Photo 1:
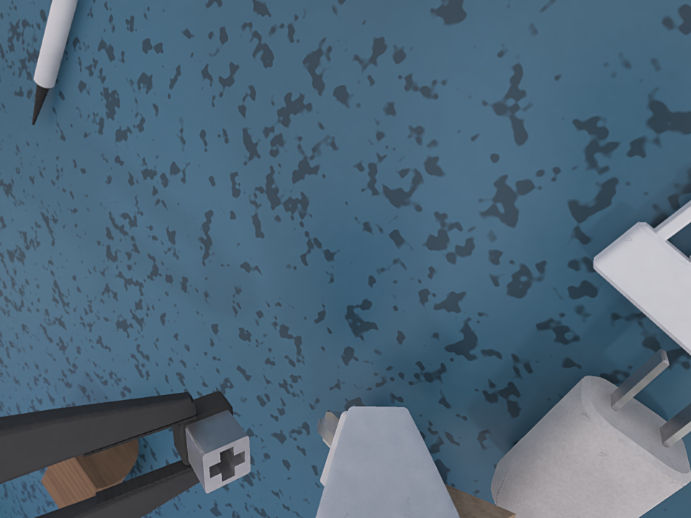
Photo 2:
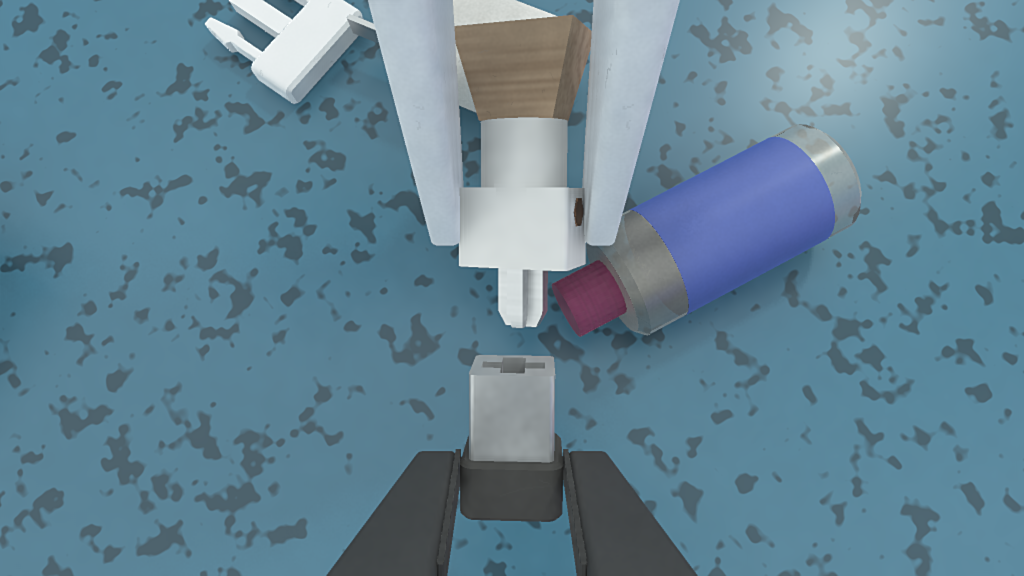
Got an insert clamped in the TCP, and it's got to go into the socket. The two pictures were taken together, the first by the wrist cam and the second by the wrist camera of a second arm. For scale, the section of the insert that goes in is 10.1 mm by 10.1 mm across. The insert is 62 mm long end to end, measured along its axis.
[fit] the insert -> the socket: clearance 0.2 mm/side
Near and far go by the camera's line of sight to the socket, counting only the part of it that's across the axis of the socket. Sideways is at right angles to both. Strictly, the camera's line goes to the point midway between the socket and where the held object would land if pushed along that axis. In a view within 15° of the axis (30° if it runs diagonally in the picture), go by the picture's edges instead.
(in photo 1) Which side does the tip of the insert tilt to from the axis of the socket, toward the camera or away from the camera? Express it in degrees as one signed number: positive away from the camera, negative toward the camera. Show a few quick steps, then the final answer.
If it were straight, the insert would be seen about 51° from end-on
It's seen about 51° from end-on
Its rear end leans 51 - 51 = 0°
Answer: 0
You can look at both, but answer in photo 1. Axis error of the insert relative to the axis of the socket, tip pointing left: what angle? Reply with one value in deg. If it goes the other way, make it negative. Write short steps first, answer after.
Tip at (326, 420)
10 mm back along its center line: (343, 438)
If it were straight, that would be at (344, 438)
The difference has a component of 0.3 px left
At about 3.27 px/mm, that's 0.3 / 3.27 = 0.1 mm
Its rear end leans asin(0.1 / 10) = 1° that way, so its tip points right
Answer: -1
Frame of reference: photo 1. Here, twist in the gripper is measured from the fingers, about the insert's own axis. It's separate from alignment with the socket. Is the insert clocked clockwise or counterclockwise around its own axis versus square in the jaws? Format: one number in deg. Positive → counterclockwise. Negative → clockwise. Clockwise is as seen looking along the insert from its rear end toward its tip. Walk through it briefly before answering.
Across its tip, its midline runs from (323, 430) to (329, 411)
Square in the fingers, that would run from (326, 429) to (326, 412)
So it's rolled about 20° clockwise
Answer: -20
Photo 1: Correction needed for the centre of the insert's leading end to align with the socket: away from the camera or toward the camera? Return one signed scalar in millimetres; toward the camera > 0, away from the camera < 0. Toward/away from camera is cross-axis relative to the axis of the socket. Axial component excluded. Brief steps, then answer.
Photo 1: tip at (326, 420), socket at (227, 464)
Photo 2: tip at (522, 324), socket at (513, 365)
Let g be the gap along the axis, d the offset away from photo 1's camera, and s the offset to the right in photo 1
s ≈ 29.9 mm
In photo 1 it looks 8.8 mm out along the axis: 0.73 g + 0.68 d - 0.1 s = 8.8
In photo 2 it looks 2.0 mm across the axis (right is positive): 0.9 d - 0.44 s = 2.0
Solving: g = 0.5 mm, d = 16.8 mm
Answer: +16.8
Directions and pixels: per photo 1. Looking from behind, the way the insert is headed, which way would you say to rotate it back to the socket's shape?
Counterclockwise.
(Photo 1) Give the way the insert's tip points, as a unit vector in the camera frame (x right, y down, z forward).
[-0.60, -0.28, 0.75]
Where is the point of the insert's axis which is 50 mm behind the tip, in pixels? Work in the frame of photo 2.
(524, 89)
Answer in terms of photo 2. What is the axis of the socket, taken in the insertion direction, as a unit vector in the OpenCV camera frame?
[0.00, 0.99, 0.13]
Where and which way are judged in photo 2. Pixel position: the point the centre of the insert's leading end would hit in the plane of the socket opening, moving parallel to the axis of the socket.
(522, 326)
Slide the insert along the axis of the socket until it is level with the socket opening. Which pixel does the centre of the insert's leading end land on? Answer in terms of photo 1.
(325, 420)
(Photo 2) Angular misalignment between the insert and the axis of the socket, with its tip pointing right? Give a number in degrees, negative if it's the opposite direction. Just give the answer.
0
